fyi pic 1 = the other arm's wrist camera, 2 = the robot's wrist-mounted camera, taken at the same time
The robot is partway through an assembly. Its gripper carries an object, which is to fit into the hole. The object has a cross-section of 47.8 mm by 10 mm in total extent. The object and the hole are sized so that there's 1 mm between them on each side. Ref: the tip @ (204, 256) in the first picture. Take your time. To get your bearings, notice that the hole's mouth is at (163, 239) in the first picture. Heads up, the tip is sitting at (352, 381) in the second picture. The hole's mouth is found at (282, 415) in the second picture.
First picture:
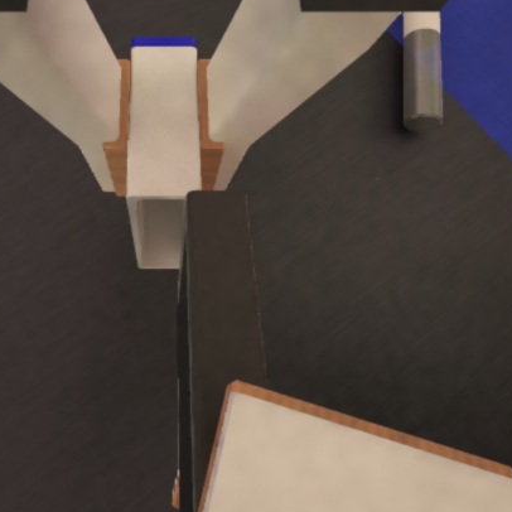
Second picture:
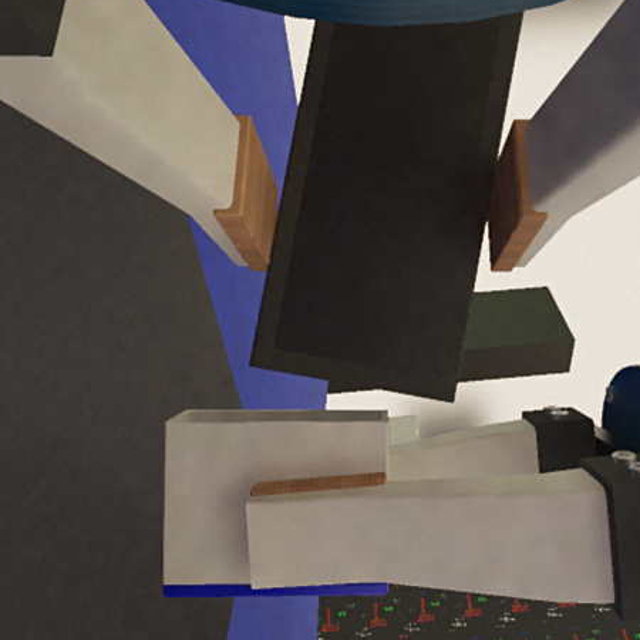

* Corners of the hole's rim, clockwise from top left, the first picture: (133, 199), (194, 199), (184, 267), (143, 267)
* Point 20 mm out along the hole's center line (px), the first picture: (163, 321)
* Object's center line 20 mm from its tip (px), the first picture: (209, 354)
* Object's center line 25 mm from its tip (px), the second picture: (372, 277)
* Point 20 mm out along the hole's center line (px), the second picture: (283, 335)
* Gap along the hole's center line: 10 mm
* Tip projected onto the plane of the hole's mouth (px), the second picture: (352, 423)
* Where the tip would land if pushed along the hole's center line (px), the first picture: (203, 212)
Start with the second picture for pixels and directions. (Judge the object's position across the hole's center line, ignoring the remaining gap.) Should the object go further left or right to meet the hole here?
left
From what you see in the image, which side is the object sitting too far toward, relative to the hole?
The right
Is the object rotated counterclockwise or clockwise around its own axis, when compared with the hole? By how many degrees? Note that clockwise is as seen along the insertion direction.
1 degree clockwise
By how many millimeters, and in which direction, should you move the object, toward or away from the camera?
10 mm away from the camera
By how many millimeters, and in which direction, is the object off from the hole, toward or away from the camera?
10 mm toward the camera
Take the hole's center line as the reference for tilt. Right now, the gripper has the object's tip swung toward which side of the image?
Left
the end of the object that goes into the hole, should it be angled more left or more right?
right
